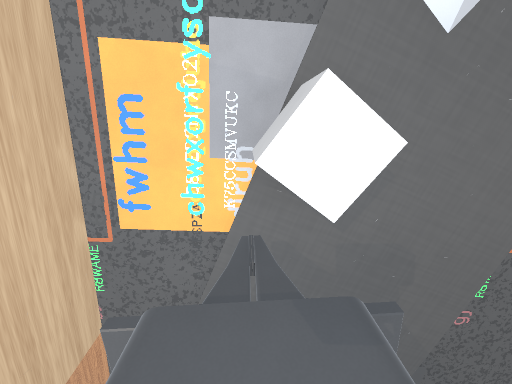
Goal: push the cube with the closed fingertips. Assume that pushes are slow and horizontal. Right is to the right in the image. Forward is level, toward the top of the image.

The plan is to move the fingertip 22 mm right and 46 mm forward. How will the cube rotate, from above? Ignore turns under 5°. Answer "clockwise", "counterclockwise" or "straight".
clockwise
